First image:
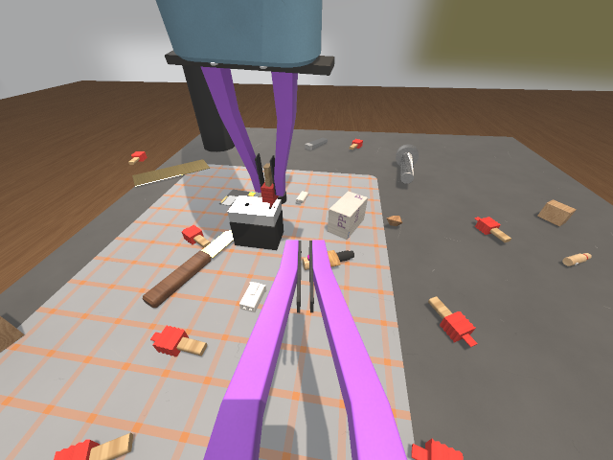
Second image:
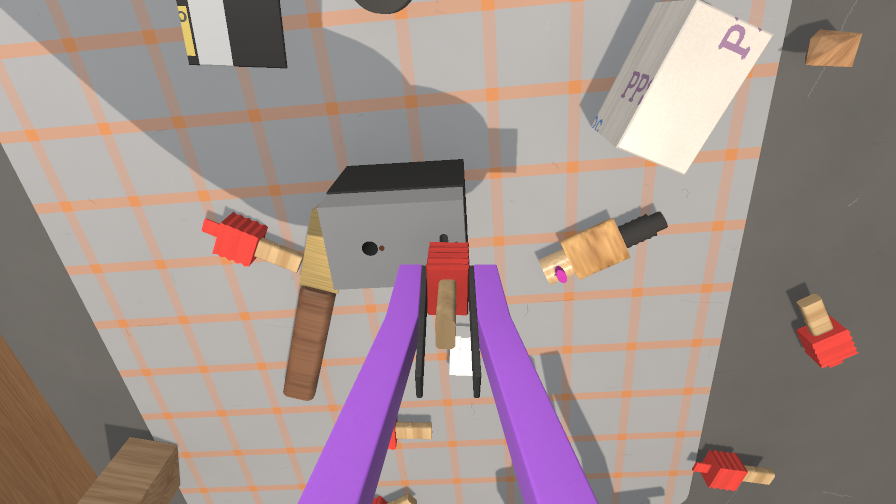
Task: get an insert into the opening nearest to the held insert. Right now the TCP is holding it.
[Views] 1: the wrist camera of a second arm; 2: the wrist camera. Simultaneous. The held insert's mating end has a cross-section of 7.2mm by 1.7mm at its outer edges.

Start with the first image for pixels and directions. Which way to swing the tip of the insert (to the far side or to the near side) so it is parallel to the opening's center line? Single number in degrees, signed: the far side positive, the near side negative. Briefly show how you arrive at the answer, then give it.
If it were straight, the insert would be seen about 56° from end-on
It's seen about 56° from end-on
Its rear end leans 56 - 56 = 0°
Answer: 0

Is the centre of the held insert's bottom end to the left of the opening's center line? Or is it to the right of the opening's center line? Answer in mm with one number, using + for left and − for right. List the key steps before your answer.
Tip at (271, 205), opening at (270, 206)
Gap along the axis ≈ 3.3 mm
Pushed straight in, it lands at (271, 208)
Its miss has a component of 1.1 px right
Scale that way ≈ 0.92 px/mm
Offset = 1.1 / 0.92 = 1.2 mm
Answer: -1.2

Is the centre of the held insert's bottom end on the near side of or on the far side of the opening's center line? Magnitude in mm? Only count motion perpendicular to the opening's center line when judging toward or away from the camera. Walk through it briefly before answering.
The first image: tip at (271, 205), opening at (270, 206)
The second image: tip at (449, 253), opening at (444, 244)
Let g be the gap along the axis, d the offset away from the first image's camera, and s the offset to the right in the first image
s ≈ 1.2 mm
In the first image it looks 1.4 mm out along the axis: 0.83 g + 0.56 d = 1.4
In the second image it looks 2.8 mm out along the axis: 0.44 g - 0.8 d - 0.41 s = 2.8
Solving: g = 3.3 mm, d = -2.3 mm
Answer: 2.3 mm to the near side
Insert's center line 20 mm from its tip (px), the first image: (269, 189)
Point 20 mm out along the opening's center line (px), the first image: (268, 191)
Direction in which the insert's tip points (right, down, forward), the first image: [0.00, 0.77, 0.64]
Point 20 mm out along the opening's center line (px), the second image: (442, 272)
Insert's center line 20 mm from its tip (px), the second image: (448, 282)
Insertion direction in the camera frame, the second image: [0.03, -0.44, 0.90]
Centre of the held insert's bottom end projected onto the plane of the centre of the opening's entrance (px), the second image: (449, 249)

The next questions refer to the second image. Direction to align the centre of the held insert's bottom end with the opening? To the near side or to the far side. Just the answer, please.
Near side

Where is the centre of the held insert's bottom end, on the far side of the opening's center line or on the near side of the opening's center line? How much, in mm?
1.6 mm to the far side
